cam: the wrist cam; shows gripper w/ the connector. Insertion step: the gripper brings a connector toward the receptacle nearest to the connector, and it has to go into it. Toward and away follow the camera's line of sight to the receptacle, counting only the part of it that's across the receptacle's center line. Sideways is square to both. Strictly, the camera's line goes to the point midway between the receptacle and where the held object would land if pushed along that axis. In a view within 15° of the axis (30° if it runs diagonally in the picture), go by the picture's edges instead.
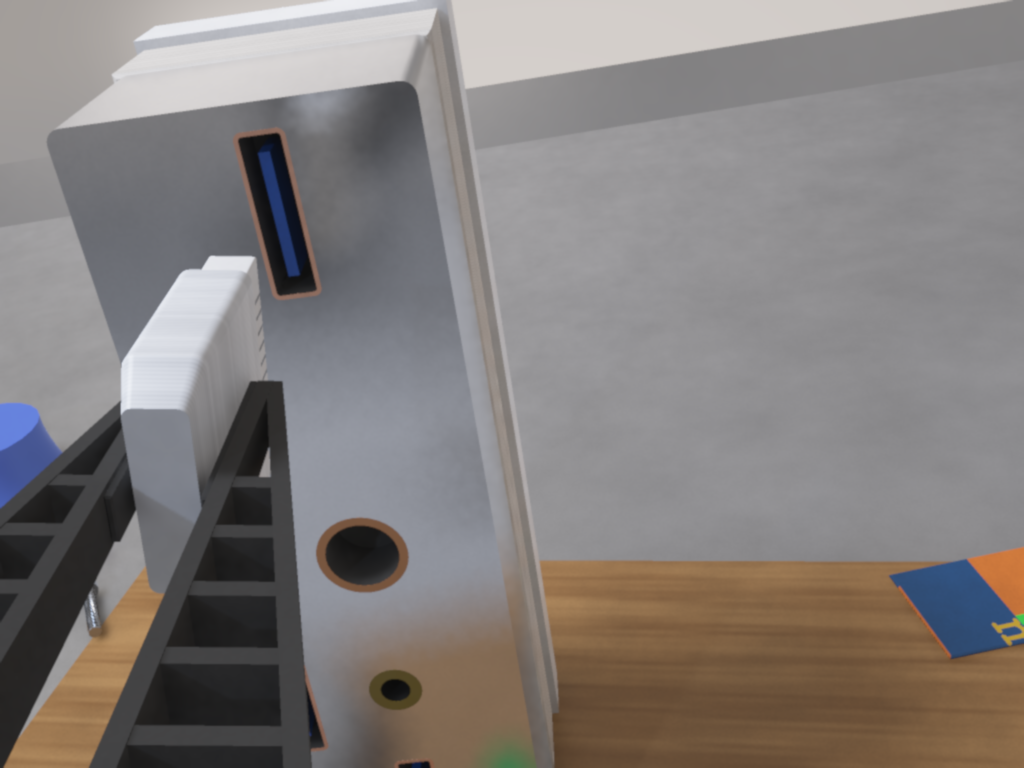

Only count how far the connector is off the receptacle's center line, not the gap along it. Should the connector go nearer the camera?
Yes

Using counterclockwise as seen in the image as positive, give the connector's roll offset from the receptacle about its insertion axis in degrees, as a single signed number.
-9

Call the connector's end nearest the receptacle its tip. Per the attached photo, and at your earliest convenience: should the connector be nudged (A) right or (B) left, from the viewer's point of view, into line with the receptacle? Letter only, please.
B

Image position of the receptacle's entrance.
(278, 217)

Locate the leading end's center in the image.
(242, 346)

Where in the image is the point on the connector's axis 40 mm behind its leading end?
(178, 484)

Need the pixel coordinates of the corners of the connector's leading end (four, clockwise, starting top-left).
(209, 255), (256, 256), (273, 430), (229, 429)

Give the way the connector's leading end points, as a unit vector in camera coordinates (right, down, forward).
[-0.01, -0.47, 0.88]

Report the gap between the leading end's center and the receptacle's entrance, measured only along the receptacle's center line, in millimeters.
39.9 mm

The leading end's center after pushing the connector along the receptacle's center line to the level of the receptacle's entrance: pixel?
(285, 253)
